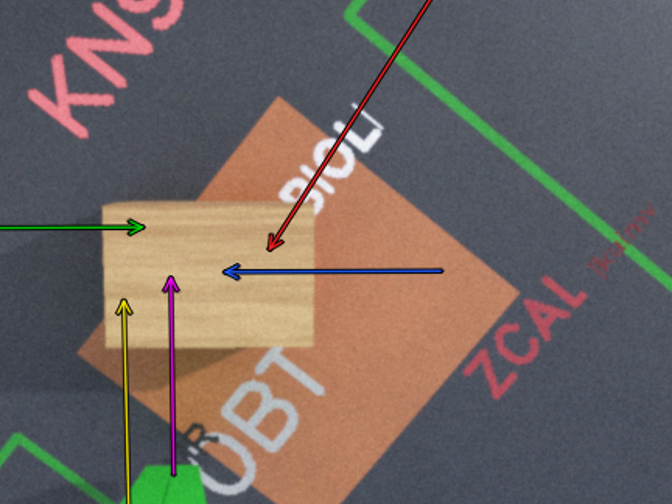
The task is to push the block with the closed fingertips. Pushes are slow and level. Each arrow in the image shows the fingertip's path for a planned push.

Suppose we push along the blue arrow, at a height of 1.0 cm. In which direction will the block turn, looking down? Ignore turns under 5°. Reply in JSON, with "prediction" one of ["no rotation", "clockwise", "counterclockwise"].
{"prediction": "no rotation"}
